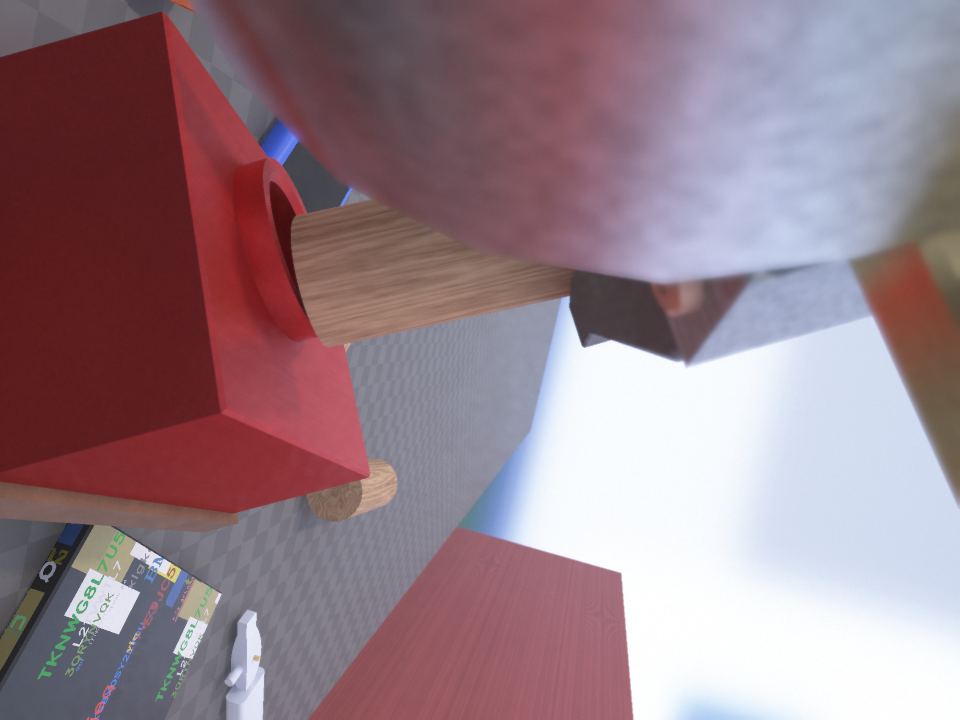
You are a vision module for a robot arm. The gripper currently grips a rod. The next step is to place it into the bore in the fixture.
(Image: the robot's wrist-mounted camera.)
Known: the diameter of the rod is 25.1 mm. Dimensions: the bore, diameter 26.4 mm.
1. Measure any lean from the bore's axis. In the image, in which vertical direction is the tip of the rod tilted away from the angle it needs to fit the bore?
Up
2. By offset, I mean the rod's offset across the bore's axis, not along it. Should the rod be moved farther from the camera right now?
Yes
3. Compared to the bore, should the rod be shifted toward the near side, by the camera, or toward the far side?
Toward the far side, 3.0 mm.
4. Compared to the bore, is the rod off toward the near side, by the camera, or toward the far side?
Toward the near side, 3.0 mm.
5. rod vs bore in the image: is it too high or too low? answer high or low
low
